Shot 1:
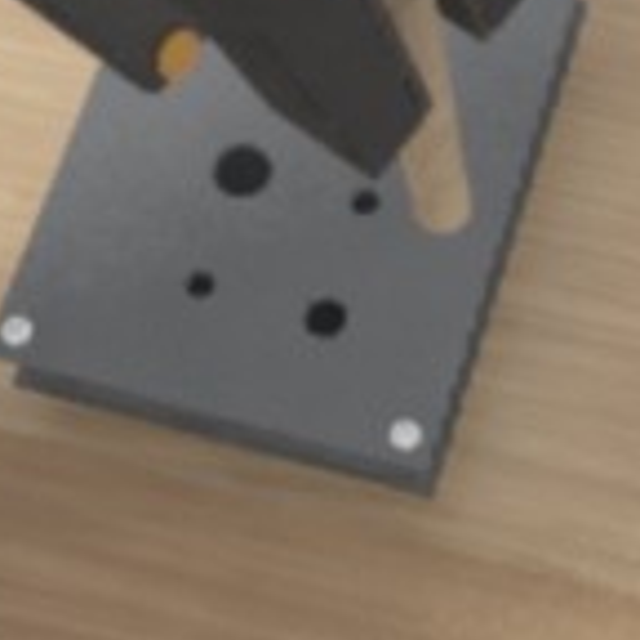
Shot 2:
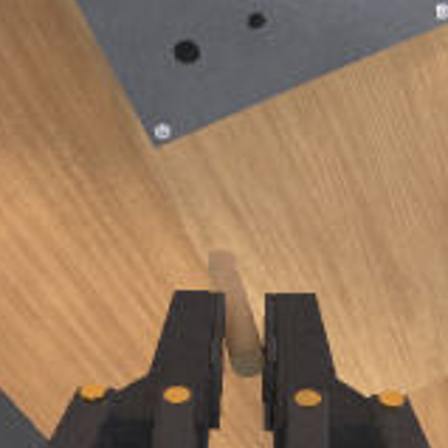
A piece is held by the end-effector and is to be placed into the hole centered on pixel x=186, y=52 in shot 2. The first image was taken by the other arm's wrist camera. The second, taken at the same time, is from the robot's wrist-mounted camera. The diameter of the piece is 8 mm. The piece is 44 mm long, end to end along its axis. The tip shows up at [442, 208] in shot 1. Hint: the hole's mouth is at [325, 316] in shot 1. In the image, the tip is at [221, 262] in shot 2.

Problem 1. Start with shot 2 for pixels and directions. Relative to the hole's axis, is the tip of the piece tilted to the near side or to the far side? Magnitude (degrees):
Far side, 4°
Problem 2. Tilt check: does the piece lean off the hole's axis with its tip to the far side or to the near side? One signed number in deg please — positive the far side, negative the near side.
4
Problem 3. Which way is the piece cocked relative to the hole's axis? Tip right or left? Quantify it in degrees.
Left, 2°
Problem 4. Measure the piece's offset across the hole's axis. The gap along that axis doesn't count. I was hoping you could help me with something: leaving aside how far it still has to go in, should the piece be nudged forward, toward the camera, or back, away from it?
forward
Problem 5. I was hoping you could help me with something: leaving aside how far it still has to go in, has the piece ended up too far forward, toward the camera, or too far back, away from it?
back
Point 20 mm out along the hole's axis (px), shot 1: [307, 267]
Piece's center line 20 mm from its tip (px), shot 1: [424, 117]
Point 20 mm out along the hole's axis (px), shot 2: [190, 73]
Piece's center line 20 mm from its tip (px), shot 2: [232, 303]
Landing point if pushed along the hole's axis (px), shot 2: [198, 142]
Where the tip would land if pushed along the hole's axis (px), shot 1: [471, 406]
